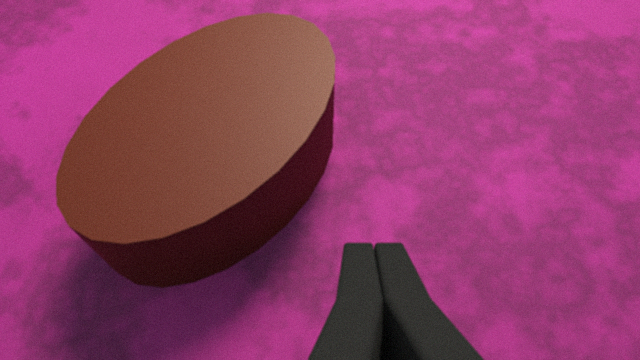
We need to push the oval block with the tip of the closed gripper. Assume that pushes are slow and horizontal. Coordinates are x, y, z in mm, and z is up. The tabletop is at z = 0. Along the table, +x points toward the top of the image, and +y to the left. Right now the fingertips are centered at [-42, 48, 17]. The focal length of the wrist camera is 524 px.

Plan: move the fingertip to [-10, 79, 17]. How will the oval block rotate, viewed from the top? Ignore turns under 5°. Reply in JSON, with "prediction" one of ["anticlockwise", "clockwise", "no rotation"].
{"prediction": "no rotation"}

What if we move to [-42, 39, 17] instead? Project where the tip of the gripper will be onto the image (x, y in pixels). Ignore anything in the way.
[415, 291]

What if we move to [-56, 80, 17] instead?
[217, 359]
